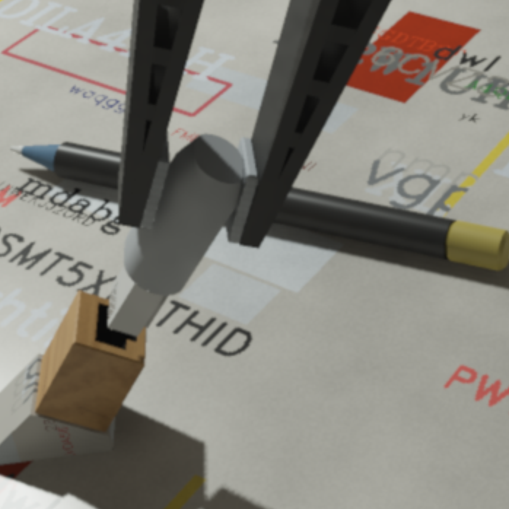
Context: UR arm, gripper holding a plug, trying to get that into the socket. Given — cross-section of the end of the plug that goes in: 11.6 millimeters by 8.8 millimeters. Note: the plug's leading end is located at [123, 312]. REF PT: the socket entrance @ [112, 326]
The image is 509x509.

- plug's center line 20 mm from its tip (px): [164, 246]
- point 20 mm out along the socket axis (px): [150, 258]
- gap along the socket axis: 0.64 cm
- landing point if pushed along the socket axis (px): [111, 333]
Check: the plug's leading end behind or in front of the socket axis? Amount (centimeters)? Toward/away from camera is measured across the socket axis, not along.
0.23 cm in front
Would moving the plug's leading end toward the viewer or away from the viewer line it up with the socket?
away
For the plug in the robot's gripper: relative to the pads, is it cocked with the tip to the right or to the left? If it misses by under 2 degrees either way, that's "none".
left
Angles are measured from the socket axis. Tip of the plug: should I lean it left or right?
Right.
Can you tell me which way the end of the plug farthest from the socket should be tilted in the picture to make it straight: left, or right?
Left
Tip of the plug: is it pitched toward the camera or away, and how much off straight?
Away, 2°
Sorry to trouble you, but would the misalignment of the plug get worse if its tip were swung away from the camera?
Yes
